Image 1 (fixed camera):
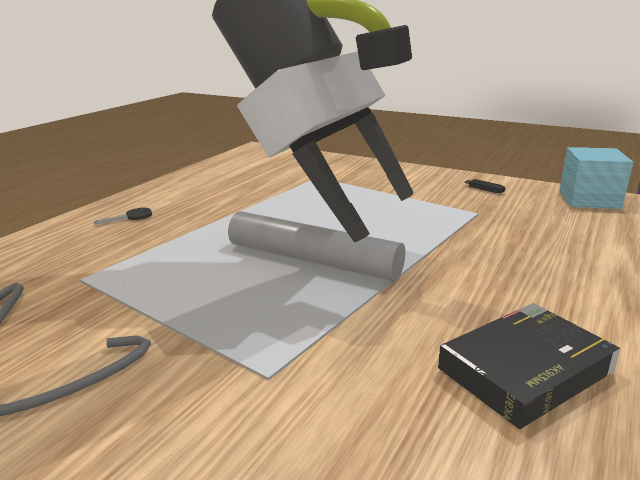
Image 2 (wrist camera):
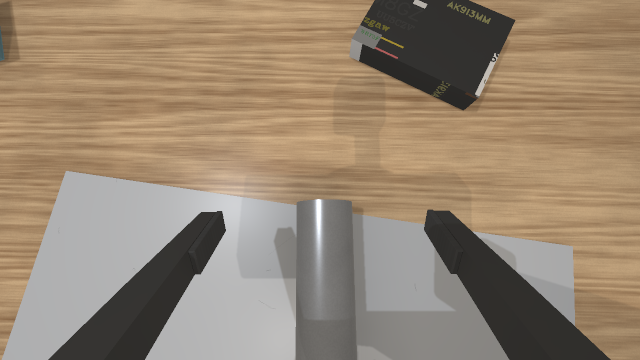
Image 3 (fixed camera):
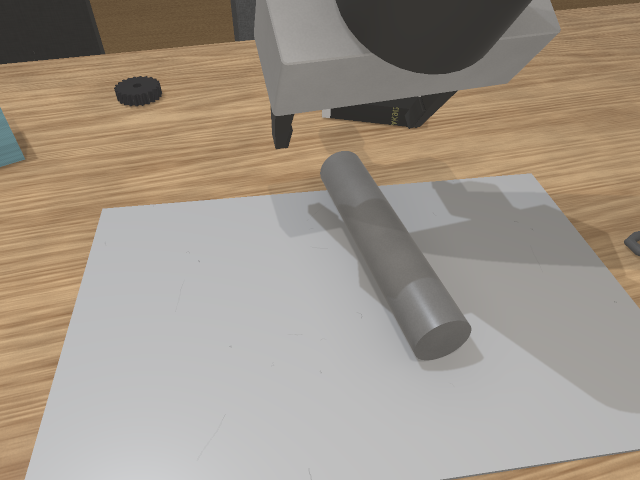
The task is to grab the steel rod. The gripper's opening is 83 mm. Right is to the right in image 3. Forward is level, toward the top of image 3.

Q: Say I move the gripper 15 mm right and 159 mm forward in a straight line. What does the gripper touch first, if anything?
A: Nothing
